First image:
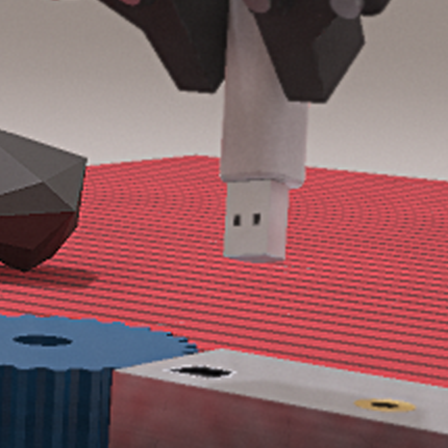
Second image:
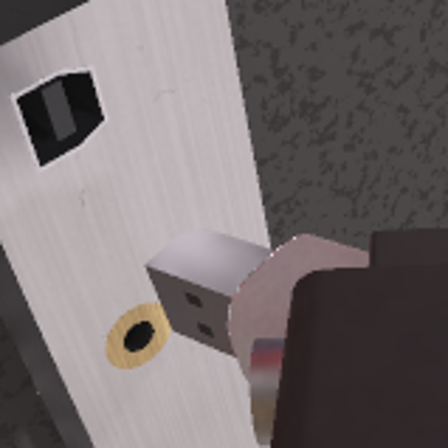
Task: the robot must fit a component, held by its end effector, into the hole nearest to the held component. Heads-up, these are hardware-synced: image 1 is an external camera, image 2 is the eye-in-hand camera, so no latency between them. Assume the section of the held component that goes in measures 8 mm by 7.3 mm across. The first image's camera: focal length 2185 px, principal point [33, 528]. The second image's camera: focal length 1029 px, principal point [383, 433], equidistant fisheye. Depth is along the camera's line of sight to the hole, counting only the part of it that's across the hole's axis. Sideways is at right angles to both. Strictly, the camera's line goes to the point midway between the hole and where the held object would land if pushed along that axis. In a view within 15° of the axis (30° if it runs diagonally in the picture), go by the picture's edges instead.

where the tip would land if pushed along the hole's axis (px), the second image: [84, 182]

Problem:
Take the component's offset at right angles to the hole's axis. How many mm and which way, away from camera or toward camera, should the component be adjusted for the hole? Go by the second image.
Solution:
8.0 mm toward the camera.

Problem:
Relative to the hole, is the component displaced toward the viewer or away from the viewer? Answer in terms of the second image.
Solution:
Away from the viewer
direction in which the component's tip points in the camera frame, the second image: [-0.79, -0.34, 0.50]

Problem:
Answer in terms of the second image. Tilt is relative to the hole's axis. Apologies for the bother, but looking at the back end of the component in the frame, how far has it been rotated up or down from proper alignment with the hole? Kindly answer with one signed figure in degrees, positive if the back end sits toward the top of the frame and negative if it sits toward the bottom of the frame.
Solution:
+15.8°

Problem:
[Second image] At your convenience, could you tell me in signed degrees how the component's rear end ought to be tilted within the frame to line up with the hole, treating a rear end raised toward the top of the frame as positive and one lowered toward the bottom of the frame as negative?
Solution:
-15.8°
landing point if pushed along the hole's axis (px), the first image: [248, 380]
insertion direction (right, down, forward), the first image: [-0.04, 0.96, 0.26]
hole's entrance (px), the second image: [63, 114]
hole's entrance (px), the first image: [203, 372]

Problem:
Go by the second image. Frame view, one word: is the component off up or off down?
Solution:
down
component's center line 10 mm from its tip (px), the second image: [262, 302]
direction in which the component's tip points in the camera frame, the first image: [-0.06, 1.00, -0.02]
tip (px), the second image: [183, 273]
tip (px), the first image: [257, 259]
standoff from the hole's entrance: 19.4 mm
